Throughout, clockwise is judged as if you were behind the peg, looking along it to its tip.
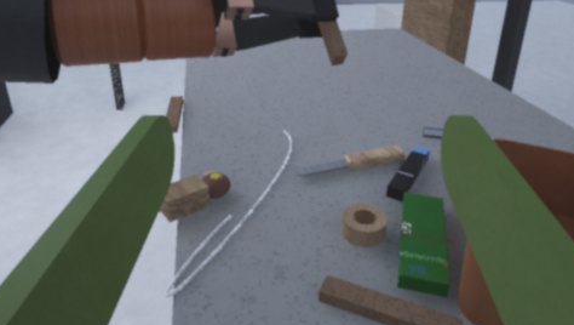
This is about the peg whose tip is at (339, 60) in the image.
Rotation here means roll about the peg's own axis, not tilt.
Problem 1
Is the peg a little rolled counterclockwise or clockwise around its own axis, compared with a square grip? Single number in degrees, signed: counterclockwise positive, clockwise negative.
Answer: -9
